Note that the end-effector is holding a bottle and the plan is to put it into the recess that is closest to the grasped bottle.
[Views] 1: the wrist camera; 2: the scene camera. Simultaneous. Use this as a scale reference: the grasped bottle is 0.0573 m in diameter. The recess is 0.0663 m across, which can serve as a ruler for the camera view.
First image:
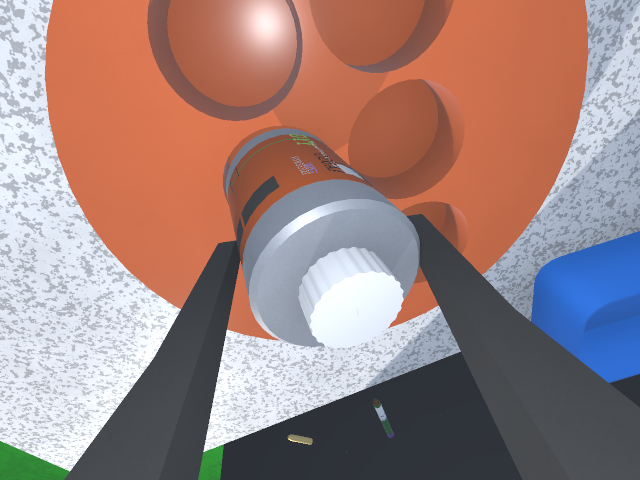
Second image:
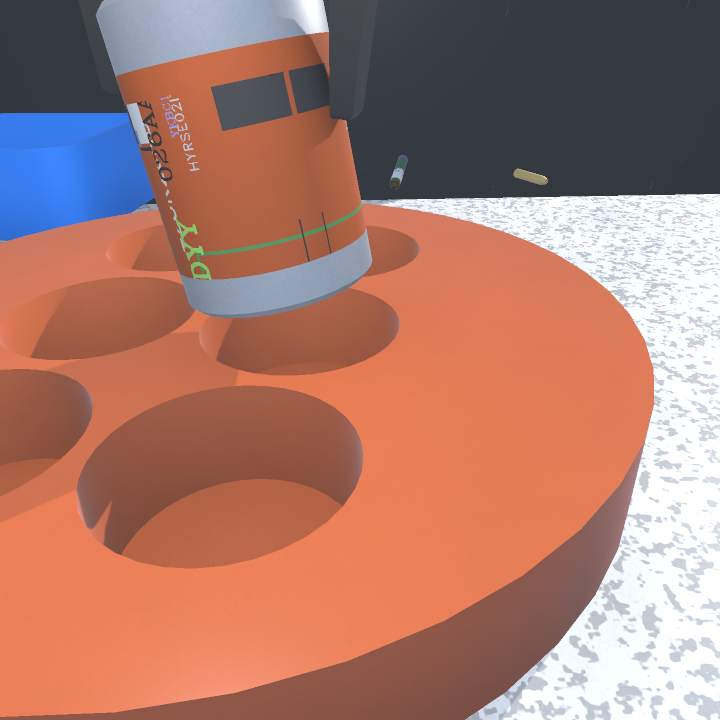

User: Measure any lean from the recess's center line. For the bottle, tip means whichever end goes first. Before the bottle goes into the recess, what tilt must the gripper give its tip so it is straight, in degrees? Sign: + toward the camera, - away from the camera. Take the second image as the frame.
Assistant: -5.6°
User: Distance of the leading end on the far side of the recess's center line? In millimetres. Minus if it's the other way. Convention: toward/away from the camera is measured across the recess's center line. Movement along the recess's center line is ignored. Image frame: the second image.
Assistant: -6.7
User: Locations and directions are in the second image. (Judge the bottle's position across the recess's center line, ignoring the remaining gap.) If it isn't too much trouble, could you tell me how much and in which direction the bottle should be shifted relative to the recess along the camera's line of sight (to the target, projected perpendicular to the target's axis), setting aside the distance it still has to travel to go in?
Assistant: 6.7 mm away from the camera
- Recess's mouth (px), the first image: (283, 185)
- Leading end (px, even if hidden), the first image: (284, 185)
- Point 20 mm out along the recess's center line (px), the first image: (285, 201)
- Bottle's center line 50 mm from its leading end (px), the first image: (313, 235)
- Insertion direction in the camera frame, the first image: [-0.13, -0.54, 0.83]
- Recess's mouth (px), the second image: (300, 324)
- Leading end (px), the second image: (282, 283)
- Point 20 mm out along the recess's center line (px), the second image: (295, 267)
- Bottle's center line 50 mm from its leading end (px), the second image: (239, 113)
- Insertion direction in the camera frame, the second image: [0.03, 0.87, 0.50]
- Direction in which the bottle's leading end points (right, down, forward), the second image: [0.19, 0.89, 0.42]
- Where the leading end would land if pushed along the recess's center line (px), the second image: (287, 334)
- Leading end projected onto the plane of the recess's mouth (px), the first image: (282, 172)
